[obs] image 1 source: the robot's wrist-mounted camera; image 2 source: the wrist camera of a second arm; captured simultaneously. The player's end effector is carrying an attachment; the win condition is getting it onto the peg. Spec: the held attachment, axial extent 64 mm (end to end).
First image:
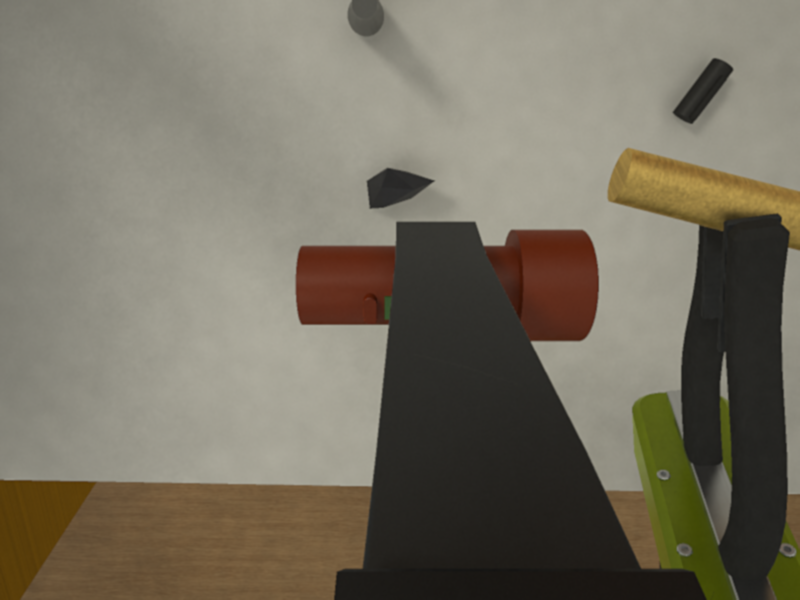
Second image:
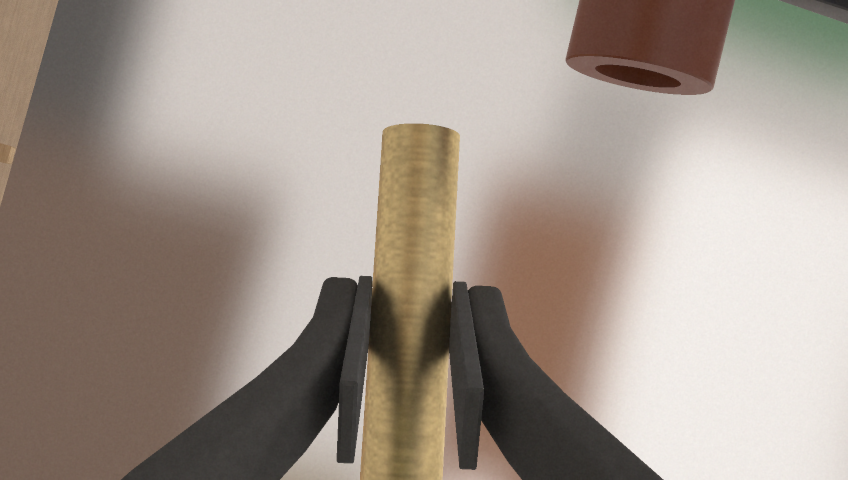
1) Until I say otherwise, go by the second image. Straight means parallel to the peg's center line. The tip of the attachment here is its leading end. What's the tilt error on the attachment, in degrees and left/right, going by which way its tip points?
11.0° left

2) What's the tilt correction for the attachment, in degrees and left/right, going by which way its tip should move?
11.0° right

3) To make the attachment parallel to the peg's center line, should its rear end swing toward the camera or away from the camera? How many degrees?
10.1° away

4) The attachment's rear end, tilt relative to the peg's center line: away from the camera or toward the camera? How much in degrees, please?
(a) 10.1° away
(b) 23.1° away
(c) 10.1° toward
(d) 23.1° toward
c

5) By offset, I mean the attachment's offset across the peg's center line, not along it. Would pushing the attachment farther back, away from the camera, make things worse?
No
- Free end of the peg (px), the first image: (619, 175)
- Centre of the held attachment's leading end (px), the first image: (579, 285)
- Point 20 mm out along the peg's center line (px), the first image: (546, 156)
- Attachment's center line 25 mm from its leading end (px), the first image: (471, 285)
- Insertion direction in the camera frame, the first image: [0.97, 0.26, -0.02]
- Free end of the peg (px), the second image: (421, 134)
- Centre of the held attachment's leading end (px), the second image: (637, 76)
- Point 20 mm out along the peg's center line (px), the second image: (427, 33)
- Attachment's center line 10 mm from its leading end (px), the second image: (651, 20)
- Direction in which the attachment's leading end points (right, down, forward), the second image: [-0.23, 0.97, 0.04]
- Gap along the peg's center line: 8.6 mm
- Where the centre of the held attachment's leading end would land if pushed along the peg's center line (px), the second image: (636, 124)
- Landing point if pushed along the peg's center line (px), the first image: (616, 294)
